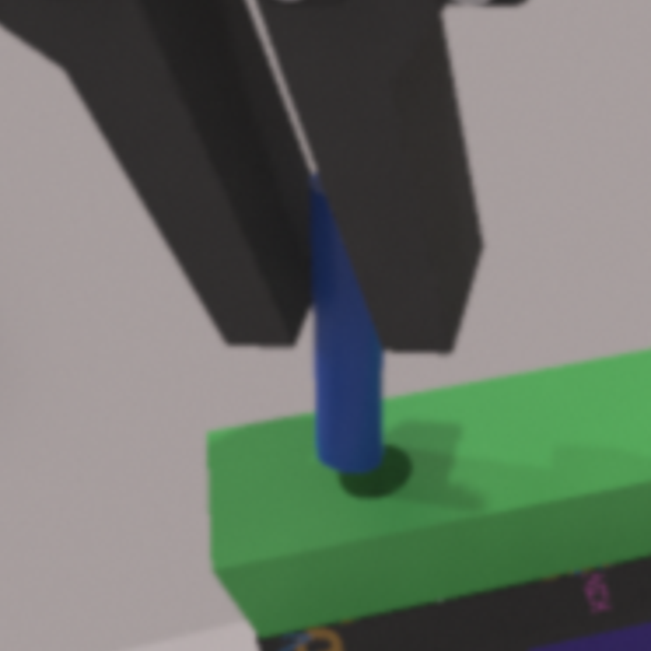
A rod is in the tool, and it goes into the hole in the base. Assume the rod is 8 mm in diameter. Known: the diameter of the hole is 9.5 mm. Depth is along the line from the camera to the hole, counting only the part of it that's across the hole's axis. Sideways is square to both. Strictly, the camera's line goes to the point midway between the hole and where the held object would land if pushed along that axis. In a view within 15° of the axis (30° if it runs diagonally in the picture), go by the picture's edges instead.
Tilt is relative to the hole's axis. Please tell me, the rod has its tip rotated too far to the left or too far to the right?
Too far to the left.
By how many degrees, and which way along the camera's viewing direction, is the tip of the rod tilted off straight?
7° toward the camera
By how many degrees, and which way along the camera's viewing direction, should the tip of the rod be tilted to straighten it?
7° away from the camera
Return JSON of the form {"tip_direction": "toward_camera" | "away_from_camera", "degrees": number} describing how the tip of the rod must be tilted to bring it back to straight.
{"tip_direction": "away_from_camera", "degrees": 7}
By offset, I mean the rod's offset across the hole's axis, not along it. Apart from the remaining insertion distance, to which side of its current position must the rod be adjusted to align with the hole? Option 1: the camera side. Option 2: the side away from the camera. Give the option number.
1
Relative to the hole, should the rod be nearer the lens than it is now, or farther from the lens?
Nearer
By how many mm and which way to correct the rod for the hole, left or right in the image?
2.1 mm right
